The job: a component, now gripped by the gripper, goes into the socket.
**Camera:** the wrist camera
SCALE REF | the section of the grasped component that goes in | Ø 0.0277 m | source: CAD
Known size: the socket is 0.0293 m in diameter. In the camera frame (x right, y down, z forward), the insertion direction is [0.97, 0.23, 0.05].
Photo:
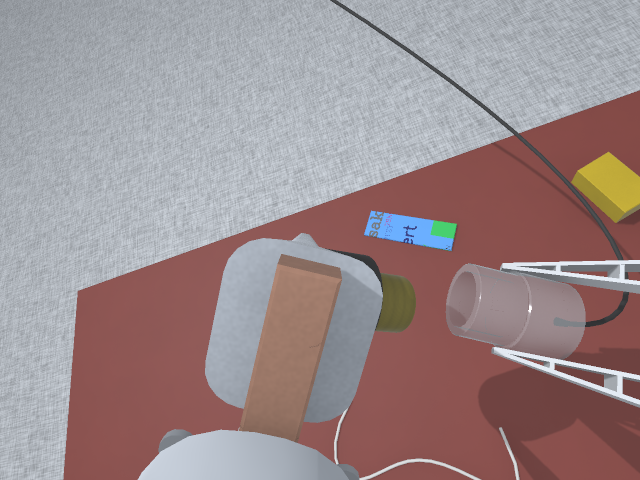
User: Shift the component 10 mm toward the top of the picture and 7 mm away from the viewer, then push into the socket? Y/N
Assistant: No. Tilt the component's rear end 5 degrees toward the top of the picture and 18 degrees away from the viewer, pivoting on its leading end. Then make that move, and guide it straight in.

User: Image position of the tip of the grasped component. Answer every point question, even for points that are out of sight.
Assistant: (399, 304)

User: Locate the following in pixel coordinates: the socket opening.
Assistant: (461, 298)

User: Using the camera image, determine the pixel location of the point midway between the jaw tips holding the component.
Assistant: (293, 283)

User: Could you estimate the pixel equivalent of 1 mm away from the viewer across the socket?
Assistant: 0.9

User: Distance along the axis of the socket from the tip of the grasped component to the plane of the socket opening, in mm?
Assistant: 33 mm

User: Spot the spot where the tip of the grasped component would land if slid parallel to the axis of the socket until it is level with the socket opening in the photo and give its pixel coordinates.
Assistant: (463, 319)
